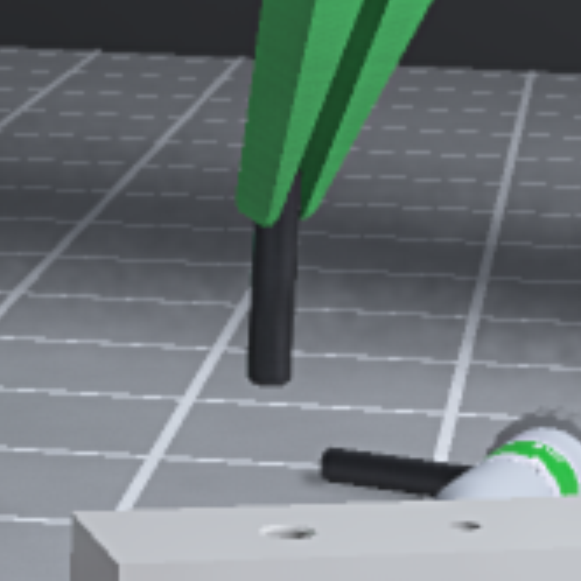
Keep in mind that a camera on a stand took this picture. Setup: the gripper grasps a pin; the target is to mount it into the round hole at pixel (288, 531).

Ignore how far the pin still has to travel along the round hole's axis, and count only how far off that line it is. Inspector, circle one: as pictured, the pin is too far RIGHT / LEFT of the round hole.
Left
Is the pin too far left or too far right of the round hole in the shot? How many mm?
Left, 3.6 mm
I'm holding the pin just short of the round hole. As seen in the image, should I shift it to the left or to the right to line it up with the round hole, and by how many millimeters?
To the right, 3.6 mm
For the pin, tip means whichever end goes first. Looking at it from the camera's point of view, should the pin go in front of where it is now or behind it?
front
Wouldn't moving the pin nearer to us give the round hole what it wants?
Yes
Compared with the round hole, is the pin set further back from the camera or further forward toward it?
Further back
